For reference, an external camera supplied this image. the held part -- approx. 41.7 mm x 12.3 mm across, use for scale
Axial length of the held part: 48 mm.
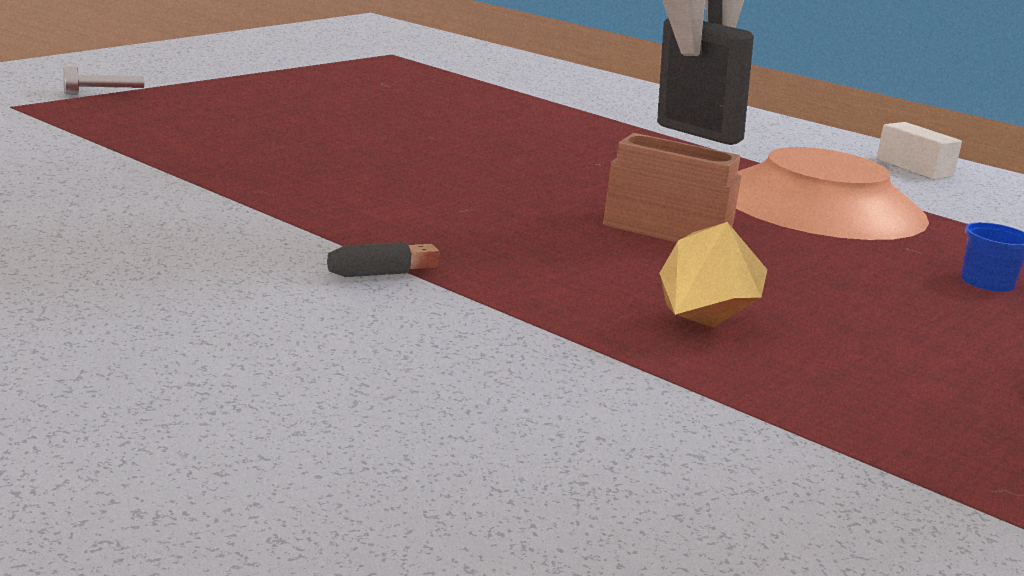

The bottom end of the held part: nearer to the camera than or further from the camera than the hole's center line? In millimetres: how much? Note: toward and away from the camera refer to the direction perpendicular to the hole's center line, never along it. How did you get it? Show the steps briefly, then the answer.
Leading end at [699, 132], hole at [679, 148]
Gap along the axis ≈ 8.8 mm
Pushed straight in, it lands at [696, 152]
Its miss has a component of 1.1 px nearer to the camera
Scale that way ≈ 0.59 px/mm
Offset = 1.1 / 0.59 = 1.9 mm
Final answer: 1.9 mm nearer
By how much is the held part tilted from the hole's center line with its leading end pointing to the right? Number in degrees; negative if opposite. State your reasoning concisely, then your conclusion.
Leading end at [699, 132]
30 mm back along its center line: [705, 65]
If it were straight, that would be at [710, 64]
The difference has a component of 5.5 px to the left
At about 2.36 px/mm, that's 5.5 / 2.36 = 2.3 mm
Its back end leans asin(2.3 / 30) = 4° that way, so its leading end points to the right
Final answer: 4
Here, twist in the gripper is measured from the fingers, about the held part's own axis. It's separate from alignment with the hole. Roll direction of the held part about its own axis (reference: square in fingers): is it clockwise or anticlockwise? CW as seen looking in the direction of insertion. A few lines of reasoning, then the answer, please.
Across its leading end, its midline runs from [663, 122] to [737, 143]
Square in the fingers, that would run from [665, 121] to [735, 144]
So it's rolled about 4° anticlockwise
Final answer: Anticlockwise
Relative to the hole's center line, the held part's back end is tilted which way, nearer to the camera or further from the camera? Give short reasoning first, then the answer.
Leading end at [699, 132]
30 mm back along its center line: [705, 65]
If it were straight, that would be at [710, 64]
The difference has a component of 1.3 px nearer to the camera
At about 0.46 px/mm, that's 1.3 / 0.46 = 2.8 mm
Its back end leans asin(2.8 / 30) = 5° that way, so its leading end points further from the camera
Final answer: Nearer
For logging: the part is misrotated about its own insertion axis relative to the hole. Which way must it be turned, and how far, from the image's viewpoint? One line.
counterclockwise 18 degrees
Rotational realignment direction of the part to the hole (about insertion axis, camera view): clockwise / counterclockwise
counterclockwise
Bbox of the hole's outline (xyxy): [628, 136, 732, 161]
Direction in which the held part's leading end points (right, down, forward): [-0.02, 0.90, 0.44]
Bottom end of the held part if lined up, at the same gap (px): [682, 129]
